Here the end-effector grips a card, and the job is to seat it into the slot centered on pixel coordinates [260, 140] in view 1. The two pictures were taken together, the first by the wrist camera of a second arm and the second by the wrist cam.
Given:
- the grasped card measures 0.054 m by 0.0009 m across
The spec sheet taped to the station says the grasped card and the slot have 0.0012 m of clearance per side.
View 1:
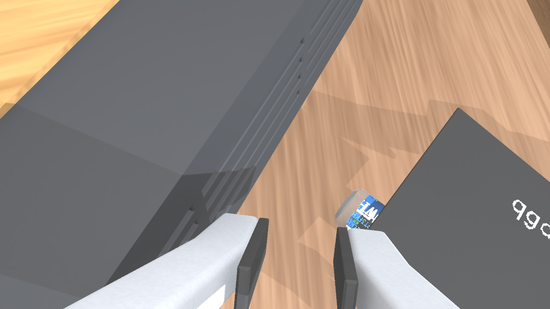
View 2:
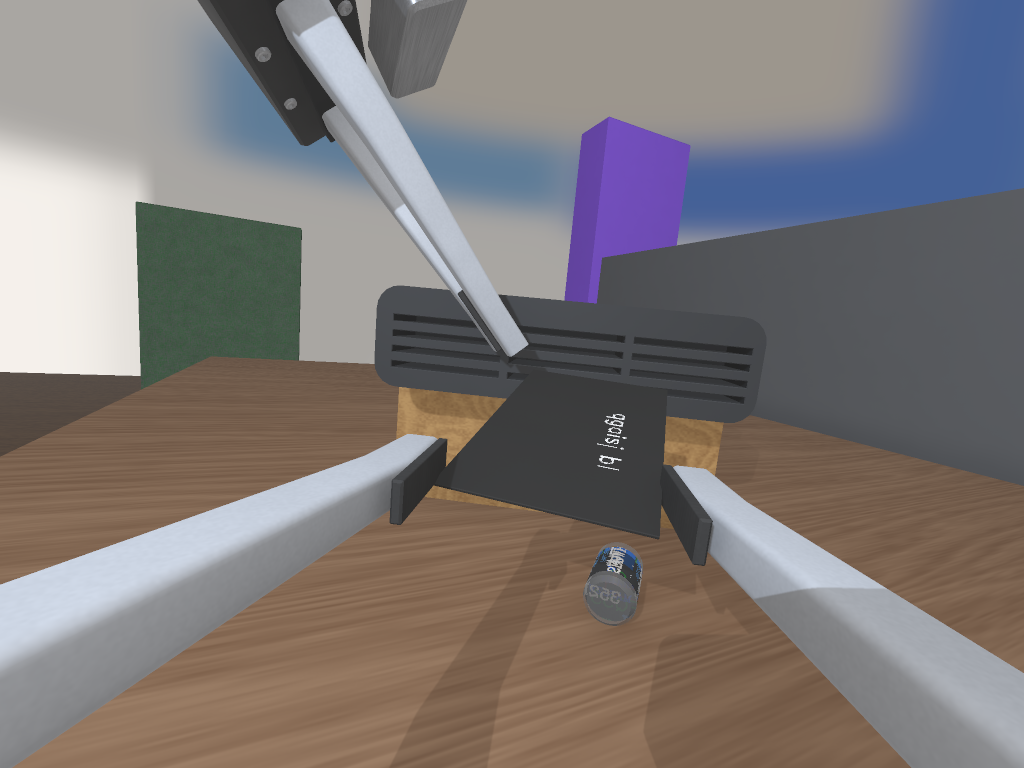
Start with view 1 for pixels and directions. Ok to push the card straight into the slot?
Not yet. Tilt the card's rear end 18 degrees up in the image and 7 degrees towards the camera, pivoting on its tip. Move the card 11.4 mm down in the image and 7.7 mm towards the camera. Then guide it straight in.
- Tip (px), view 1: (415, 164)
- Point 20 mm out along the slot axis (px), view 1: (322, 168)
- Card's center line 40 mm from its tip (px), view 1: (526, 258)
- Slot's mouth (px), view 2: (564, 366)
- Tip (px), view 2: (597, 380)
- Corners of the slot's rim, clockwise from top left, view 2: (509, 357), (621, 368), (620, 375), (508, 363)
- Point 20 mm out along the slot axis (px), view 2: (563, 369)
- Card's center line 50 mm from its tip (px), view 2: (571, 437)
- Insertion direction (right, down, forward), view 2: [0.09, -0.13, 0.99]
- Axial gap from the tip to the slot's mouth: 43.5 mm
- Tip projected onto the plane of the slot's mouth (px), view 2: (591, 369)
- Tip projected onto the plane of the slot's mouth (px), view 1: (281, 108)

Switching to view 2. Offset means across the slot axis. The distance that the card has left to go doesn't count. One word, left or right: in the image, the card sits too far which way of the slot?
right

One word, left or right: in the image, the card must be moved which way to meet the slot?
left
